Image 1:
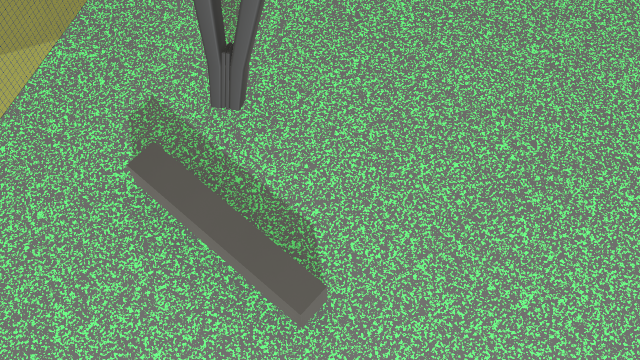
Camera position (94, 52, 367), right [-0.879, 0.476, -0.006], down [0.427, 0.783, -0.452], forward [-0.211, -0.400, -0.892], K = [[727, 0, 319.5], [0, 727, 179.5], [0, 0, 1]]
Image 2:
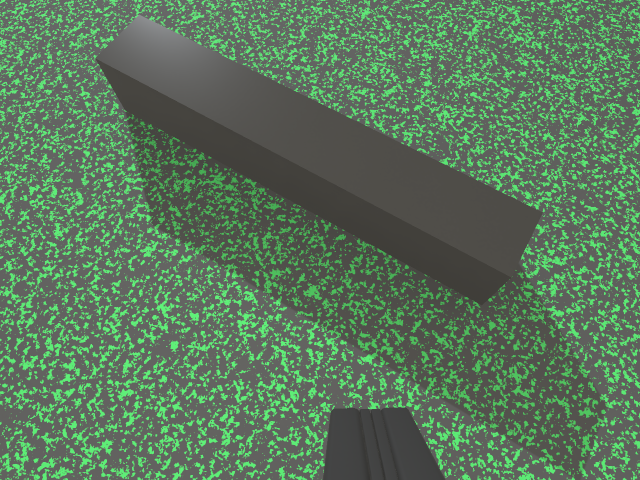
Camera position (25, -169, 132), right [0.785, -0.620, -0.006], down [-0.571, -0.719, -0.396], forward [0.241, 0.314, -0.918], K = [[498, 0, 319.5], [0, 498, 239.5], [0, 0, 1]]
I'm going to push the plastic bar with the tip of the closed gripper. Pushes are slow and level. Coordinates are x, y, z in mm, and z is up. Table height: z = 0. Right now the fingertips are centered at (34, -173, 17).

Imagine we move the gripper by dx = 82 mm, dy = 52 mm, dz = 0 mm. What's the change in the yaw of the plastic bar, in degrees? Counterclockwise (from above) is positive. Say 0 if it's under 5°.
42

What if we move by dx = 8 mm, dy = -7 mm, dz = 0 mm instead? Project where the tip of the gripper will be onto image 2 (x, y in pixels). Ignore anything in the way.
(419, 442)

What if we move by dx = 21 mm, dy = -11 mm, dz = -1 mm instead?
(473, 420)

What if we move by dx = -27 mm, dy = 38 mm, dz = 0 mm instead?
(168, 380)
